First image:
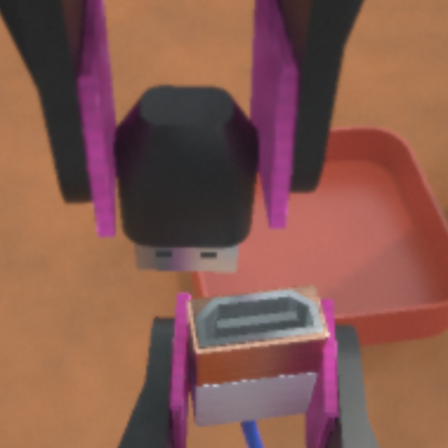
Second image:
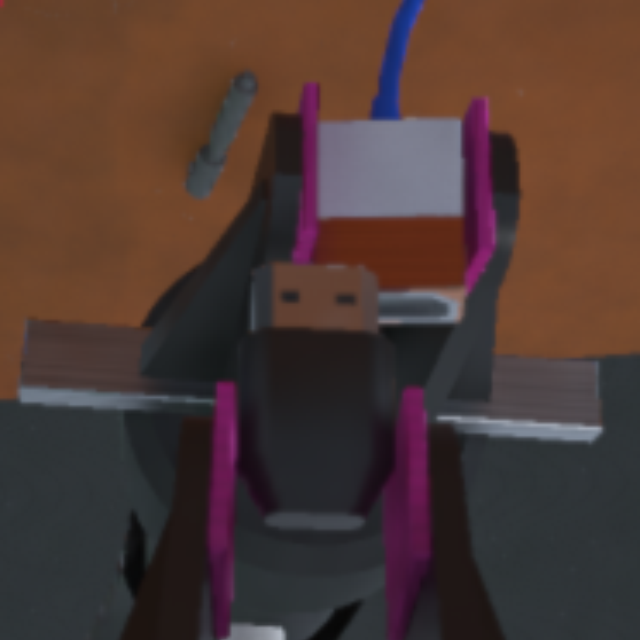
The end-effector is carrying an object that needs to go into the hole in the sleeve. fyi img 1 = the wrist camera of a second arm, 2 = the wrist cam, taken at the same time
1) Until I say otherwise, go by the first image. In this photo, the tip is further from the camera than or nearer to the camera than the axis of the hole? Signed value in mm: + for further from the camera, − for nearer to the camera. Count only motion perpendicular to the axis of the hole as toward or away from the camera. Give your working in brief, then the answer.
The first image: tip at (186, 259), hole at (257, 316)
The second image: tip at (315, 272), hole at (387, 307)
Let g be the gap along the axis, d the offset away from the first image's camera, and s the offset to the right in the first image
s ≈ -10.2 mm
In the first image it looks 6.9 mm out along the axis: 0.55 g + 0.84 d + 0.07 s = 6.9
In the second image it looks -4.2 mm out along the axis: 0.89 g - 0.45 d + 0.1 s = -4.2
Solving: g = 0.8 mm, d = 8.6 mm
Answer: 8.6

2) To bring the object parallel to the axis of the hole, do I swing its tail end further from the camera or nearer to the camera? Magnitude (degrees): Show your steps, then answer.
Tip at (186, 259)
20 mm back along its center line: (186, 162)
If it were straight, that would be at (184, 158)
The difference has a component of 3.3 px nearer to the camera
At about 6.2 px/mm, that's 3.3 / 6.2 = 0.5 mm
Its tail end leans asin(0.5 / 20) = 1° that way, so its tip points further from the camera
Answer: further, 1°

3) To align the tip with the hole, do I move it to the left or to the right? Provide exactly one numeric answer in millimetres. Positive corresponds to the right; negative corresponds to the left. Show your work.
Tip at (186, 259), hole at (257, 316)
Gap along the axis ≈ 0.8 mm
Pushed straight in, it lands at (186, 262)
Its miss has a component of 73.1 px to the left
Scale that way ≈ 7.14 px/mm
Offset = 73.1 / 7.14 = 10.2 mm
Answer: 10.2

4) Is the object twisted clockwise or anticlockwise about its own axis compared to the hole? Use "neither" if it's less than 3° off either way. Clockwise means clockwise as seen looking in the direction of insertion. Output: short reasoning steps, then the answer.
Across its tip, its midline runs from (137, 258) to (235, 260)
Matched to the hole, that would run from (137, 264) to (235, 253)
So it's rolled about 9° clockwise
Answer: clockwise

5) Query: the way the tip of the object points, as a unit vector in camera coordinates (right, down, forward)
[-0.01, 0.48, 0.88]

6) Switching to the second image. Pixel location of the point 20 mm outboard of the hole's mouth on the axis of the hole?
(389, 463)

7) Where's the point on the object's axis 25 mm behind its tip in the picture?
(314, 484)

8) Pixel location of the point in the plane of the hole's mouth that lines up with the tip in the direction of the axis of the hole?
(315, 266)
